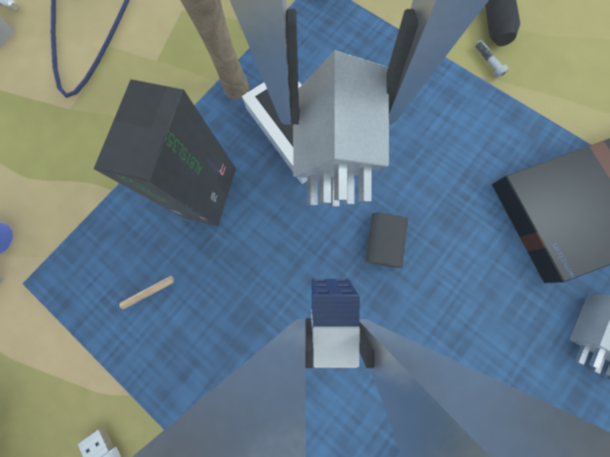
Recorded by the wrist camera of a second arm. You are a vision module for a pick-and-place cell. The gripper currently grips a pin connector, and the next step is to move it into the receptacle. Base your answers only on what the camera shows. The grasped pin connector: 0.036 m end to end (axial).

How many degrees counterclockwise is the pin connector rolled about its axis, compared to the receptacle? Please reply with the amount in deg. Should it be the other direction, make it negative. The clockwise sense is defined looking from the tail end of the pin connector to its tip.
26
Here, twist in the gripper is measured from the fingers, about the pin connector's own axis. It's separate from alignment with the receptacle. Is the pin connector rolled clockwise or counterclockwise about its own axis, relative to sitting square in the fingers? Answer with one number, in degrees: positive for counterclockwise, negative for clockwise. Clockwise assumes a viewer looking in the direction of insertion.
26
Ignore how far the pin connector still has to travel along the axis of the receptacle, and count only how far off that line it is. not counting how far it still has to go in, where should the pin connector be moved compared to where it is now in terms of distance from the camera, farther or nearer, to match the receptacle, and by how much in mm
farther, 16.3 mm
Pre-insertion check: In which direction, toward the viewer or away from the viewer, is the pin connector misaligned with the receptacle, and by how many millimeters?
Toward the viewer, 16.3 mm
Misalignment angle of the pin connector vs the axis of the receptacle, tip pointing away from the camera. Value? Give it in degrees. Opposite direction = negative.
-4
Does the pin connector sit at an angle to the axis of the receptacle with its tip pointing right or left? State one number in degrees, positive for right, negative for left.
0
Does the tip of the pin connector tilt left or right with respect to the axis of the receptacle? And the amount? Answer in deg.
0°
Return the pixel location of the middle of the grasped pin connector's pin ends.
(337, 203)
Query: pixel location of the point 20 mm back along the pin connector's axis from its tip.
(336, 135)
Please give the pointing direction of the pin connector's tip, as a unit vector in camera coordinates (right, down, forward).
[0.00, 1.00, -0.02]
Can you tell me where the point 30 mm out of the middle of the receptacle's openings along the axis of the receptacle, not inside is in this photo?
(333, 200)
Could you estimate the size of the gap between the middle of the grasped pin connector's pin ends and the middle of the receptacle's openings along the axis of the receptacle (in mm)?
28.6
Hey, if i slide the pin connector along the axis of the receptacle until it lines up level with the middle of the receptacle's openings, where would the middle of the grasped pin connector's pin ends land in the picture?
(336, 299)
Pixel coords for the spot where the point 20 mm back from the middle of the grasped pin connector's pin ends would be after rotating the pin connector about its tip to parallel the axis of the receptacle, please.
(337, 134)
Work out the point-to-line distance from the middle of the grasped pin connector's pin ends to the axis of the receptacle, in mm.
16.3
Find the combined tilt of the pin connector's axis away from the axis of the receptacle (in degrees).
4
